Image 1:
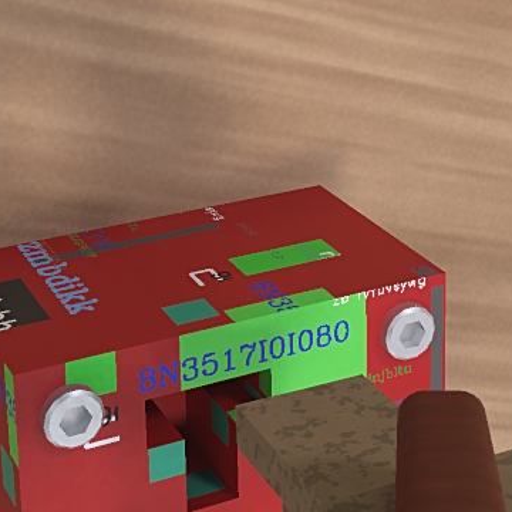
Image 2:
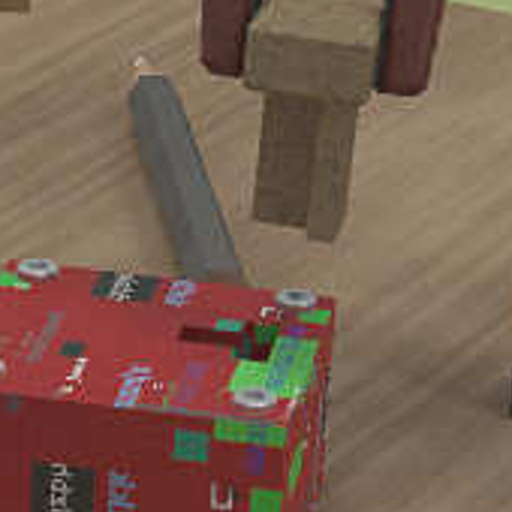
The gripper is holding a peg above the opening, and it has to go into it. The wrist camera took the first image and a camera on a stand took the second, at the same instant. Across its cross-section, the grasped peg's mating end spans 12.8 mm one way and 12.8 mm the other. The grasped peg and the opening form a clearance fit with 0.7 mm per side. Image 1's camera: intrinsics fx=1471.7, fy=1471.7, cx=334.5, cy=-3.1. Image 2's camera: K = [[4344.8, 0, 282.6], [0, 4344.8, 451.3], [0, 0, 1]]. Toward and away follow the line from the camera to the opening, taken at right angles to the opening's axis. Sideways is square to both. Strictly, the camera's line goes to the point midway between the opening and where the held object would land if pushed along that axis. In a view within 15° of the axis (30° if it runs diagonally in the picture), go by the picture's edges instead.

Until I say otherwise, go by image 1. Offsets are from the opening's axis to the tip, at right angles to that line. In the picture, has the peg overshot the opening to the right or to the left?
It has overshot to the right.

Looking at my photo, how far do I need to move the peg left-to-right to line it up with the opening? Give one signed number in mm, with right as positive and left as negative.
-6.1 mm

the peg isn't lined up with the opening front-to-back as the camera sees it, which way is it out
forward, toward the camera

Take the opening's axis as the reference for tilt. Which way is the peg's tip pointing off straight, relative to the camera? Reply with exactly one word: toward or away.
away

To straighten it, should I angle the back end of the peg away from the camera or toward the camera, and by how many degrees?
Away from the camera, 3 degrees

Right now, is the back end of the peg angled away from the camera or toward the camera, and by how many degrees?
Toward the camera, 3 degrees
